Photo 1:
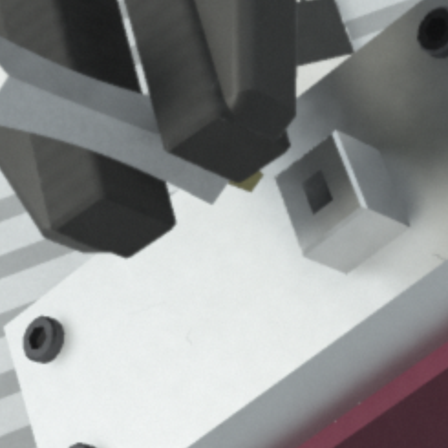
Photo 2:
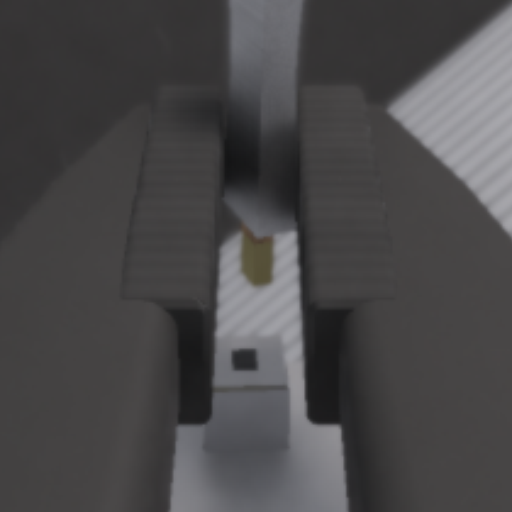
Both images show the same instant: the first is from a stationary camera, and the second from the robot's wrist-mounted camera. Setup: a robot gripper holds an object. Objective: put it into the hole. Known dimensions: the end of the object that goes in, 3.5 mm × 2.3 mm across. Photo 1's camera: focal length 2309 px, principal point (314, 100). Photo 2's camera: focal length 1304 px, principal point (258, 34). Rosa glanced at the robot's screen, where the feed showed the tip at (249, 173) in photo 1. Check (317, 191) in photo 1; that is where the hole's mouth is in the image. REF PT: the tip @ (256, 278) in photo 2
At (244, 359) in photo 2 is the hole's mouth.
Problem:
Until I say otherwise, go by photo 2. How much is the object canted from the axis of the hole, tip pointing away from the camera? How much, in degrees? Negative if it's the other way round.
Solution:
-1.4
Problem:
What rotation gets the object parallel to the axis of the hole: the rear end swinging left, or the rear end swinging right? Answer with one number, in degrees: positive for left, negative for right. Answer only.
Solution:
1.0
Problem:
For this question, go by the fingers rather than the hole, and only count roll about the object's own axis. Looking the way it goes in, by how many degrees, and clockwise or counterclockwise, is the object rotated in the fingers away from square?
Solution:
It's rotated 22.9° counterclockwise away from square.
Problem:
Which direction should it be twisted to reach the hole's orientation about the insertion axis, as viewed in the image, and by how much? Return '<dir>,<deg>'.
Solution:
clockwise,19.2
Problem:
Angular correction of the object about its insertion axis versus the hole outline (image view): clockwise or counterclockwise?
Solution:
clockwise
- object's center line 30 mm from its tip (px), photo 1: (35, 91)
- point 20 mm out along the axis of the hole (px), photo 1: (189, 136)
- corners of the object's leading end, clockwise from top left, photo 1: (246, 154), (264, 174), (251, 193), (233, 172)
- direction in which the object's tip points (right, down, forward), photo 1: [0.62, 0.27, 0.74]
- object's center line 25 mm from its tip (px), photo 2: (262, 53)
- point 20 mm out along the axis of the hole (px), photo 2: (245, 191)
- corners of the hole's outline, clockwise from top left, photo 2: (231, 349), (256, 348), (258, 370), (232, 371)
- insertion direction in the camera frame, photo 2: [-0.01, 0.94, 0.34]
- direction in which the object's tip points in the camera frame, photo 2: [-0.03, 0.95, 0.32]
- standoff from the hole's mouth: 9.8 mm
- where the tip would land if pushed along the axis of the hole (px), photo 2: (255, 358)
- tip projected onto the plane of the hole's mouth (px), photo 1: (309, 199)
